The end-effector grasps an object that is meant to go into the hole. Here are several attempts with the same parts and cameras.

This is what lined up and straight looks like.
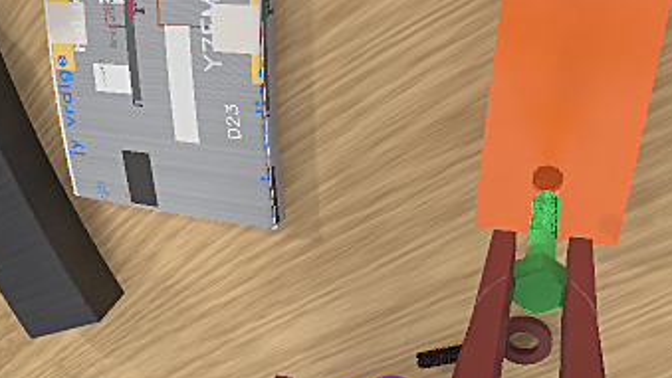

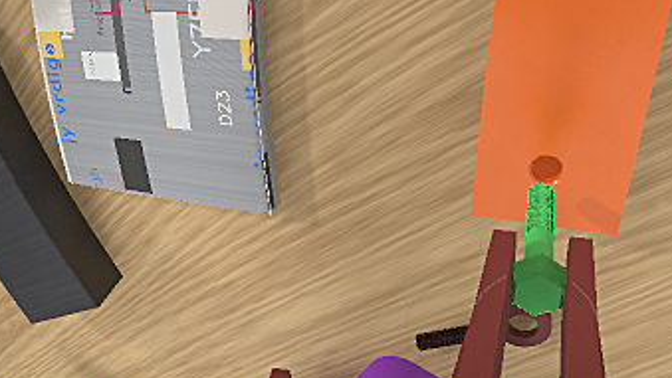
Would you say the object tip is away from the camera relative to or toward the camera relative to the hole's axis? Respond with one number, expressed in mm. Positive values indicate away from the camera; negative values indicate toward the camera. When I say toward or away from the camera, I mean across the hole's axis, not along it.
+1.7
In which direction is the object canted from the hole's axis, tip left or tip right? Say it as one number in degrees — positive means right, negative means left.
-2
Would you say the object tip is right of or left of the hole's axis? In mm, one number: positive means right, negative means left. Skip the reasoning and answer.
-0.6
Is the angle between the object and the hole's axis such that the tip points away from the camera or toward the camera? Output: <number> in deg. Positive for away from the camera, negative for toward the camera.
0
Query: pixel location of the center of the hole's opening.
(546, 170)
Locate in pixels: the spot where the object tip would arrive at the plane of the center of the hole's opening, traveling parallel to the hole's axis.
(543, 176)
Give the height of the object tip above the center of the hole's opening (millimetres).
7.5 mm

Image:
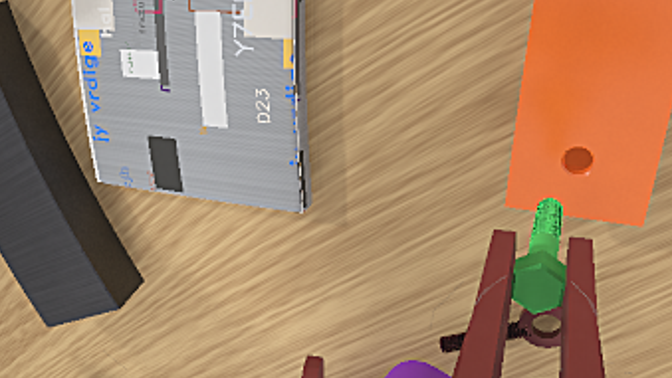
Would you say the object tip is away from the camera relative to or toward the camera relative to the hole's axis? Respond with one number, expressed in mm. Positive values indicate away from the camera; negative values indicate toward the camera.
+4.2
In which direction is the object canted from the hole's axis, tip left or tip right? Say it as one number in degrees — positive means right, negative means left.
+2
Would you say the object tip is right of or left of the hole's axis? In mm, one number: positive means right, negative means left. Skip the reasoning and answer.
-6.1
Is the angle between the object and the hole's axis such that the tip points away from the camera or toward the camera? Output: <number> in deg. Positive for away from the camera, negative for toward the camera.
+4
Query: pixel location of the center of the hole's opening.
(578, 162)
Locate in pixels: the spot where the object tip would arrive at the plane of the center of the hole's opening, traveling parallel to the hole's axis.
(552, 176)
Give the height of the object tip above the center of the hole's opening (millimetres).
16.9 mm

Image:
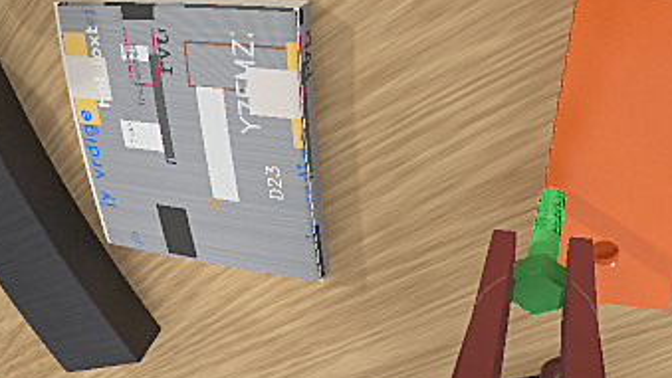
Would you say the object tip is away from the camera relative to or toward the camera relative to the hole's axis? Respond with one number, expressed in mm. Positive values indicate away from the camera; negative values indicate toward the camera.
-17.2
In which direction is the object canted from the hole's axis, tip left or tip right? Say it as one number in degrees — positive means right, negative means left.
+2
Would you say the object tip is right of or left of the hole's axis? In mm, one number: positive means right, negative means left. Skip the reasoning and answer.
-12.1
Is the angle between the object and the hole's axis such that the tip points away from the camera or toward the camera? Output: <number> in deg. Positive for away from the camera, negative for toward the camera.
+2
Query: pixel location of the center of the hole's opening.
(604, 254)
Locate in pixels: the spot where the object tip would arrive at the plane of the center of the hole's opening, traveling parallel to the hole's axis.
(552, 192)
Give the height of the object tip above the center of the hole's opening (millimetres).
2.7 mm

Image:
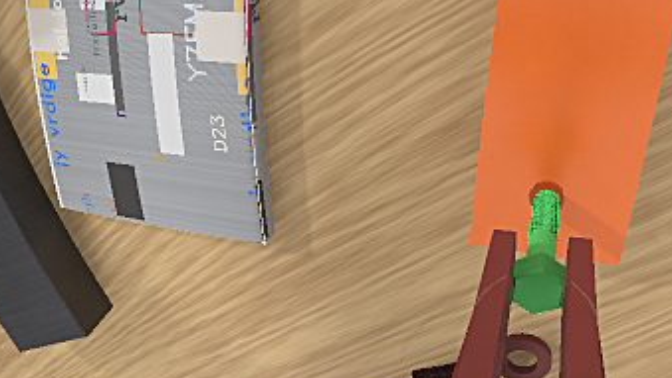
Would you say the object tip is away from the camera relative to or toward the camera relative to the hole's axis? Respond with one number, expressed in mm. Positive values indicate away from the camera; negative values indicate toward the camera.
-0.1
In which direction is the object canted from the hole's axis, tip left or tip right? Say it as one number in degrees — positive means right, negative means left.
0
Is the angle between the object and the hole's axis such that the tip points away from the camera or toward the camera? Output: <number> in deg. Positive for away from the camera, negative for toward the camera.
0
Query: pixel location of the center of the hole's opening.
(547, 197)
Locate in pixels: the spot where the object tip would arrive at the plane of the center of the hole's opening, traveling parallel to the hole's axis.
(547, 197)
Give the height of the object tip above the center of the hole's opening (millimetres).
1.8 mm

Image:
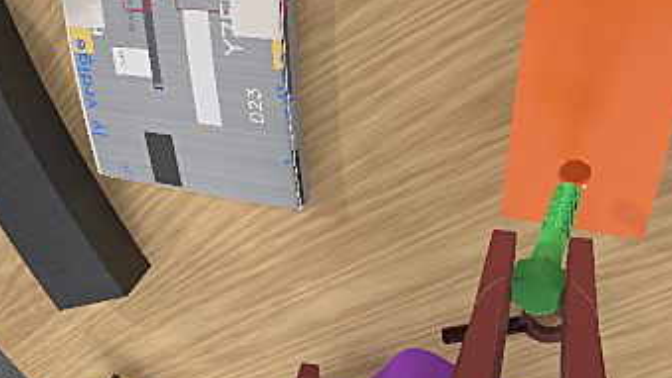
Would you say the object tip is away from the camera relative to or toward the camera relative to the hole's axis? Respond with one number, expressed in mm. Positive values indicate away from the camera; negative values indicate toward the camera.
-0.6
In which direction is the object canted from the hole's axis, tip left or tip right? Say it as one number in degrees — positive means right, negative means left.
+6
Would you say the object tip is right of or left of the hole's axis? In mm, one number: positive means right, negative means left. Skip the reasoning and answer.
-1.3
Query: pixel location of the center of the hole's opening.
(575, 174)
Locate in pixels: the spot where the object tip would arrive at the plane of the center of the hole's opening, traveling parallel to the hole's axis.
(570, 172)
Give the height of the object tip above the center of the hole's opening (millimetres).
9.1 mm

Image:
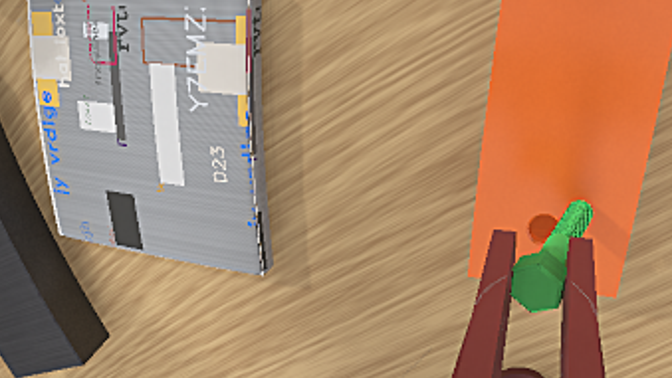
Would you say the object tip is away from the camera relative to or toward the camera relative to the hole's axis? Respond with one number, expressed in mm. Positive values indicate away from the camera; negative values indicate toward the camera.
-5.3
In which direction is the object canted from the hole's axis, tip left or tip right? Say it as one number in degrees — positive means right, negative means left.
+14
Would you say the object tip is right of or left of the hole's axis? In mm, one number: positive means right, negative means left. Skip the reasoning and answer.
+7.9
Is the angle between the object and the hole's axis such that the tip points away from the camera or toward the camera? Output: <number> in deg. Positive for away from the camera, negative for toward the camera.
0
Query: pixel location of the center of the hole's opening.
(544, 230)
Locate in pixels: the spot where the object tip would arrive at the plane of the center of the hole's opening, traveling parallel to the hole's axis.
(580, 210)
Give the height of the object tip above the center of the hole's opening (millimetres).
0.8 mm

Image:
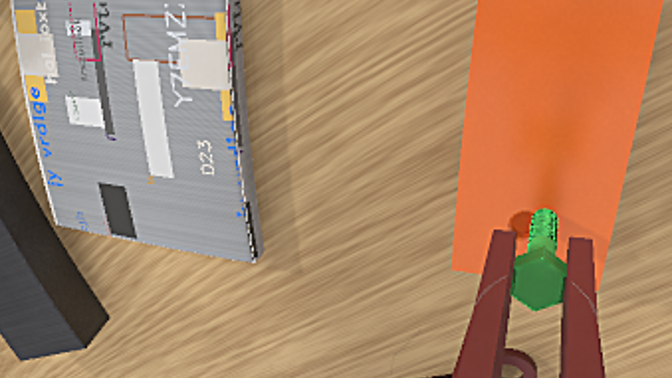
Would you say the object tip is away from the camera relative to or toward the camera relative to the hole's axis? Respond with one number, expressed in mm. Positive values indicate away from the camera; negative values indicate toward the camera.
-2.7
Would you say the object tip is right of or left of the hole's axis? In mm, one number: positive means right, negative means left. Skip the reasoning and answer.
+4.0
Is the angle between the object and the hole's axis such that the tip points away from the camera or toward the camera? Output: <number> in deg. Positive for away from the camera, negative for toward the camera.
+12
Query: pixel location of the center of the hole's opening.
(526, 226)
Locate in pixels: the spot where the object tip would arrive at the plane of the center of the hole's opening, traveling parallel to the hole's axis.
(544, 218)
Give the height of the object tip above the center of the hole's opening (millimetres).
0.7 mm
